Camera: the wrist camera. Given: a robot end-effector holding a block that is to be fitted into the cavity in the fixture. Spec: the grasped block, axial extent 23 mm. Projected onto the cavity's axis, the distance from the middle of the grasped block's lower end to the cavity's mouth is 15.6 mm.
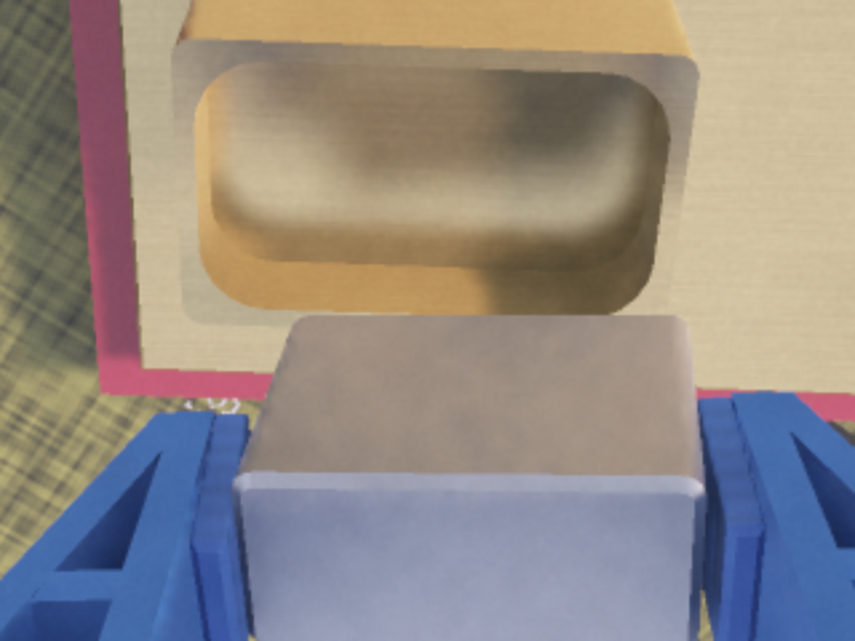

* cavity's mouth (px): [428, 196]
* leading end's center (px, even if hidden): [488, 391]
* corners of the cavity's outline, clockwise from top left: [191, 59], [678, 75], [646, 322], [201, 307]
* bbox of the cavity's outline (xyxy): [191, 59, 678, 322]
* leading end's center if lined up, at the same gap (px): [428, 291]
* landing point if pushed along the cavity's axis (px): [483, 290]
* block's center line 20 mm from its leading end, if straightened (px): [497, 557]
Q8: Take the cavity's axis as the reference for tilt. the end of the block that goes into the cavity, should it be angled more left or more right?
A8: left
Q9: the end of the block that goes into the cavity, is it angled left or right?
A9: right
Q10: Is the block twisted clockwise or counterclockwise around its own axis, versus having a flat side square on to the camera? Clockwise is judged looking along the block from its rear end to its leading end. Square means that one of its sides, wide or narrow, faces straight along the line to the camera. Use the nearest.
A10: counterclockwise
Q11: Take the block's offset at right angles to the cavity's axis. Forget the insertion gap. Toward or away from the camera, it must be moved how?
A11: Toward the camera
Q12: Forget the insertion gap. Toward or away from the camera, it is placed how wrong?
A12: Too far away from the camera
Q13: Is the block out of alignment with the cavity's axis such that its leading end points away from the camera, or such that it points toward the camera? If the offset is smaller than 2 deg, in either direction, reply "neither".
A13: away
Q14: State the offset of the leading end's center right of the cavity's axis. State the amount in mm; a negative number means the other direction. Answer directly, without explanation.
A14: +4
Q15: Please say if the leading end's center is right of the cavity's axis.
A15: yes
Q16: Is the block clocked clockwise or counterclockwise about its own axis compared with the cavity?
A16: counterclockwise
